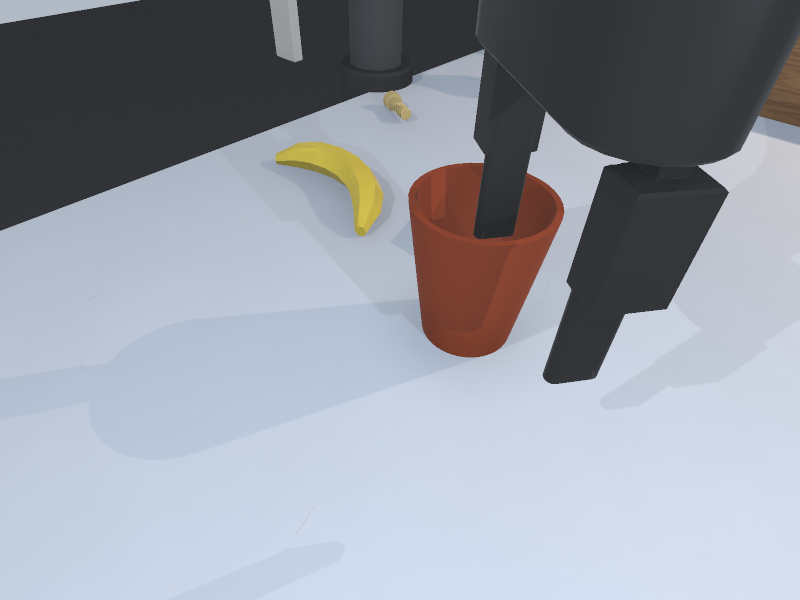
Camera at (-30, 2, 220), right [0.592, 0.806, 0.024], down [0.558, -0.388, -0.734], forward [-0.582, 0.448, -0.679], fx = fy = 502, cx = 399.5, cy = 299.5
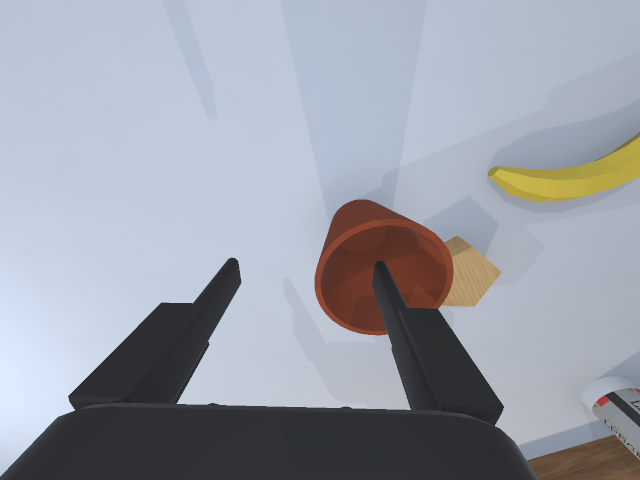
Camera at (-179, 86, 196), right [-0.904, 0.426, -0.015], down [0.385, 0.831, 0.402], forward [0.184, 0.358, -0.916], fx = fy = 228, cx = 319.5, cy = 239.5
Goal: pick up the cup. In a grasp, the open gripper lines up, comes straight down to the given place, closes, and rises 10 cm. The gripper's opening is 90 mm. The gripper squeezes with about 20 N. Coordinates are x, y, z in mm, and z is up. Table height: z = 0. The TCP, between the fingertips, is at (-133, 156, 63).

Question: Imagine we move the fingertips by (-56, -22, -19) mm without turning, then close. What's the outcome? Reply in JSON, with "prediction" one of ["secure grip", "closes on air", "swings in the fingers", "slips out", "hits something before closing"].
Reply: {"prediction": "slips out"}
